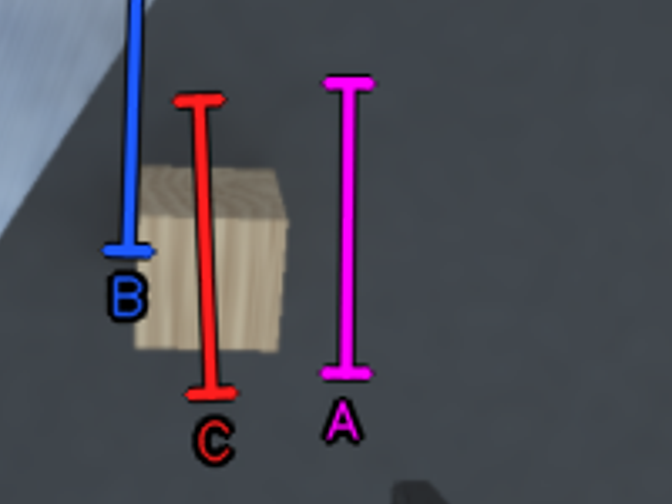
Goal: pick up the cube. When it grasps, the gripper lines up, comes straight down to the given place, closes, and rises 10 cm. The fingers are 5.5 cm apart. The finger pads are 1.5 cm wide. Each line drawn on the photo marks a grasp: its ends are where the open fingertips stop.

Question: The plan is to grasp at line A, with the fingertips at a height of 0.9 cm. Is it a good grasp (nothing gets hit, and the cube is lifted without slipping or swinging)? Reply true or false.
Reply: false
